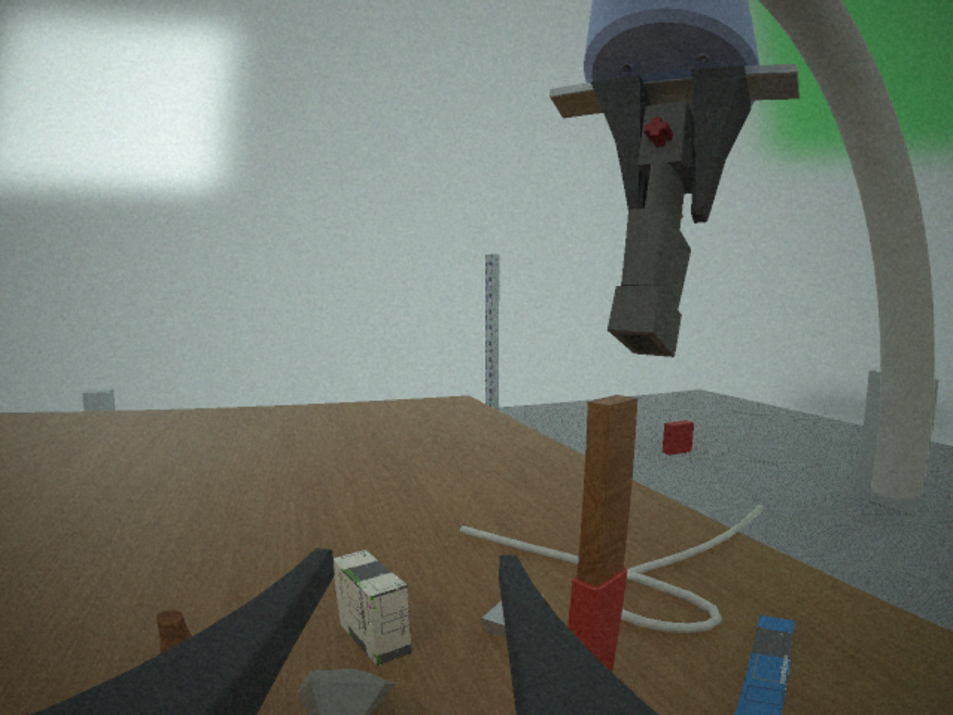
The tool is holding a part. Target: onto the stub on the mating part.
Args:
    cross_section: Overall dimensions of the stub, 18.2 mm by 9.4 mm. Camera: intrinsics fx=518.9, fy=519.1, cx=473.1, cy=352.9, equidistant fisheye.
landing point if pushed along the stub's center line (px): (640, 398)

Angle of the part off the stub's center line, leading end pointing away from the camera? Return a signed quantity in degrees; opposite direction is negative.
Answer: -21

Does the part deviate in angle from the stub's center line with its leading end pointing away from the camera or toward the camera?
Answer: toward
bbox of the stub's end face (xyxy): [586, 394, 638, 405]

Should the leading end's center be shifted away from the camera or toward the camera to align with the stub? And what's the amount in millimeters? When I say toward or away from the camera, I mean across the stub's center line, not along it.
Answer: Can't tell exactly from this view: somewhere between 9.0 mm toward and 3.0 mm away. A closer look or another angle would help.
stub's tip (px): (613, 399)

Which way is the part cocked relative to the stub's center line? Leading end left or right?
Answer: left

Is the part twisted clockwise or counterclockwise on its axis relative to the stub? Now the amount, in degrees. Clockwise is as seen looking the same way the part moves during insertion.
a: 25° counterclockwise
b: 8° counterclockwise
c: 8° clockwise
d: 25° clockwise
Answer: b

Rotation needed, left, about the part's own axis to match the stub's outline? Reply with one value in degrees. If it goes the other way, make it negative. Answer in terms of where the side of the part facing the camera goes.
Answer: +8

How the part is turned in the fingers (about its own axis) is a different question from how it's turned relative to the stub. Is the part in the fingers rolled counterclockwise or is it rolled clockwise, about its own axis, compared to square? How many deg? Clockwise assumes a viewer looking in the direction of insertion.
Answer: 8° clockwise
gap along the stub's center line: 18.9 mm
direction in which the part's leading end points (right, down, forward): [-0.26, 0.95, -0.19]
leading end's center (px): (642, 344)
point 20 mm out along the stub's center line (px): (615, 341)
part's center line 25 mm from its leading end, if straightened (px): (643, 272)
